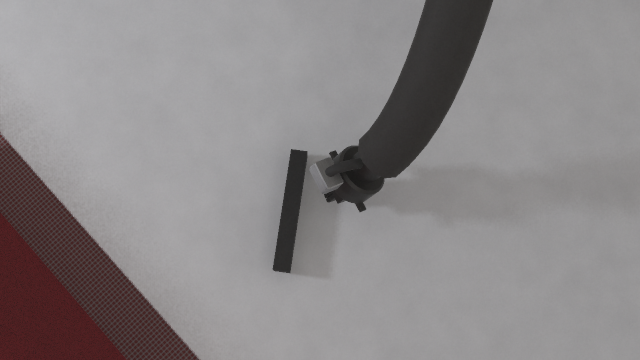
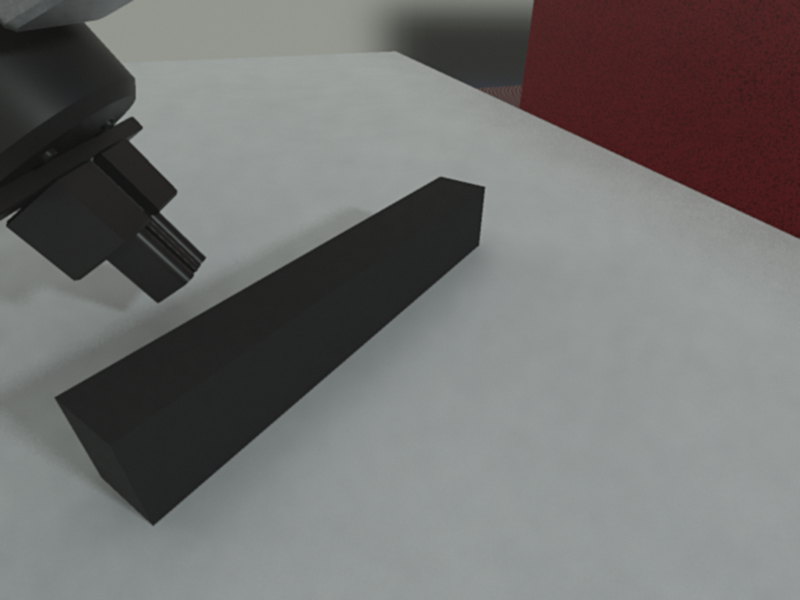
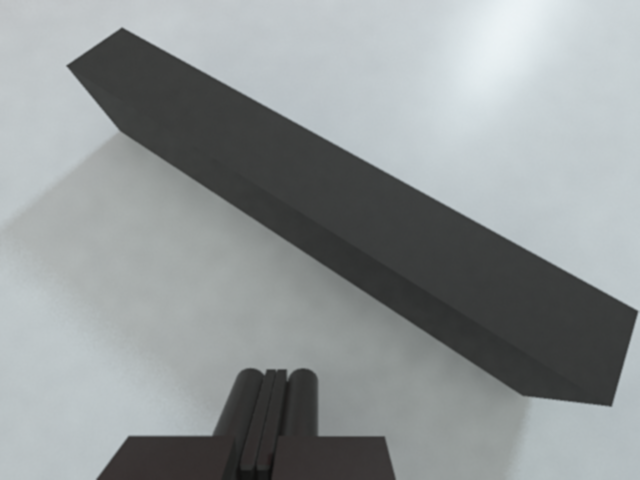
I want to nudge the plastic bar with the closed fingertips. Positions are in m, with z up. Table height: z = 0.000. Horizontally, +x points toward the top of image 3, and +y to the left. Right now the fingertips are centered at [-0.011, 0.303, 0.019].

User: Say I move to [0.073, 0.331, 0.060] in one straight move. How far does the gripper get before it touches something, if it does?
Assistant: All the way

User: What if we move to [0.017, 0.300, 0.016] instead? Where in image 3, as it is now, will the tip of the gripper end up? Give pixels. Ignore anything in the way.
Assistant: [296, 292]

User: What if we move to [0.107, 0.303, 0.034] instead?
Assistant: [290, 28]
